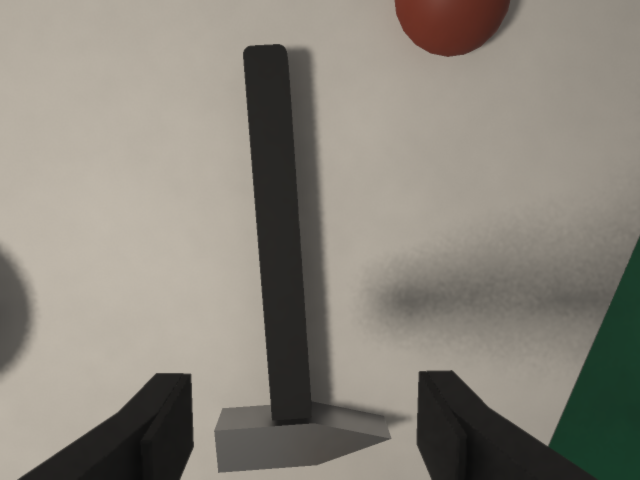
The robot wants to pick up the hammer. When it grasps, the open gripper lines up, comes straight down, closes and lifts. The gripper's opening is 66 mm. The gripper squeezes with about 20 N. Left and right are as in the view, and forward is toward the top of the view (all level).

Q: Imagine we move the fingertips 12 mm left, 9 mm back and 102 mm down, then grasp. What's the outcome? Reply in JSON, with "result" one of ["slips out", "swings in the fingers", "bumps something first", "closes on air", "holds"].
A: {"result": "holds"}

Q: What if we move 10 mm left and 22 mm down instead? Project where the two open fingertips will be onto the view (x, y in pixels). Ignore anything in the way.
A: (179, 379) and (373, 377)

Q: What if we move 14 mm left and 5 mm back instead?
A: (146, 426) and (370, 423)
